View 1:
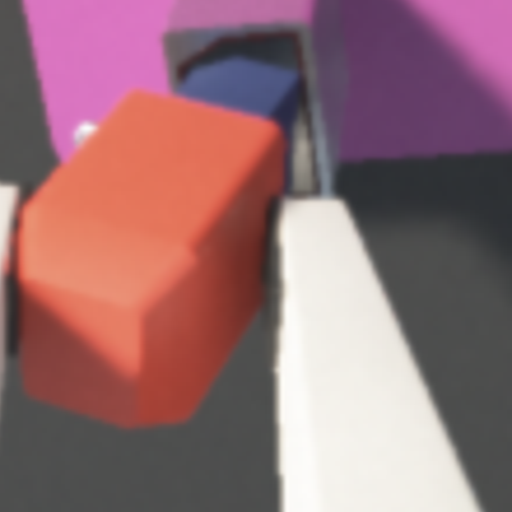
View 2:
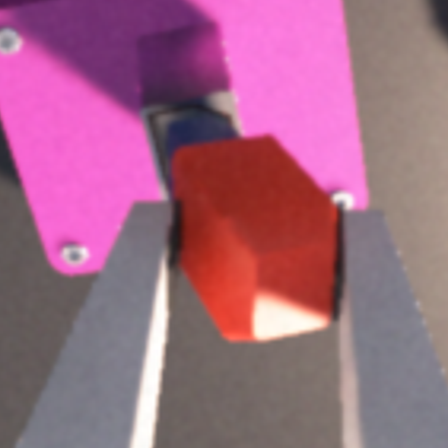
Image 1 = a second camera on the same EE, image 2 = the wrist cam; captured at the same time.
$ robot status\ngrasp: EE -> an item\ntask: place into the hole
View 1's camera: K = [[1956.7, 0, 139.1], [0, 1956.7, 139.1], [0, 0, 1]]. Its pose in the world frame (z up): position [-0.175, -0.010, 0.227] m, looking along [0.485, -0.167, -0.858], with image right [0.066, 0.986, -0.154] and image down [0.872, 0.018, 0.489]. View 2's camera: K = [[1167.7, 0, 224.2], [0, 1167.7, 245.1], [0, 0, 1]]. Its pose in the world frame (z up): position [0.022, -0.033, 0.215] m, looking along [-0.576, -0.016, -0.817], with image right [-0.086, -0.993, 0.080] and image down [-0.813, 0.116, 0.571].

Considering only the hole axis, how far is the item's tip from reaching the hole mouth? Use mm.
2.9 mm
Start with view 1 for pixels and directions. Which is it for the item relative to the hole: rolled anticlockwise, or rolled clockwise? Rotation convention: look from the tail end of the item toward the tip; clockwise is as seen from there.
Clockwise
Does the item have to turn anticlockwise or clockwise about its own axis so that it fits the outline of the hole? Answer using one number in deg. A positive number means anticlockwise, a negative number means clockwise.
11.4
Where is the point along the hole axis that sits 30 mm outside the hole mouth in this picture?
(213, 277)
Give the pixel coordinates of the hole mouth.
(248, 119)
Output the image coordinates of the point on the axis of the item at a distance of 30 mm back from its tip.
(122, 295)
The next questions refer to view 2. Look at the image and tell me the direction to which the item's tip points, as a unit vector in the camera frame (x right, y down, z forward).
[-0.34, -0.49, 0.80]
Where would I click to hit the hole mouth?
(199, 158)
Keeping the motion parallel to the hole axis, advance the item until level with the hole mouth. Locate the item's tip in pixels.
(199, 157)
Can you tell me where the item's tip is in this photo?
(201, 167)
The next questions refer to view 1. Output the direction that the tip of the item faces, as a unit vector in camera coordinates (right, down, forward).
[0.41, -0.50, 0.76]
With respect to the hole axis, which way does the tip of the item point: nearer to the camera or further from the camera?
Nearer
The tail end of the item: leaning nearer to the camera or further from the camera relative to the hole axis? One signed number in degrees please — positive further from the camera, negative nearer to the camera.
5.9
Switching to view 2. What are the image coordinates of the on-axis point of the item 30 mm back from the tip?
(269, 257)
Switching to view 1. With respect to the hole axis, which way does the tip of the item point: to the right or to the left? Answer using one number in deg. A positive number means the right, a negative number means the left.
14.7
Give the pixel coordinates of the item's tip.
(243, 133)
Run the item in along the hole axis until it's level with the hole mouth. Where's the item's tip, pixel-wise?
(246, 119)
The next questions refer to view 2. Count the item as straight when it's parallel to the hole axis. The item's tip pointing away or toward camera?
away
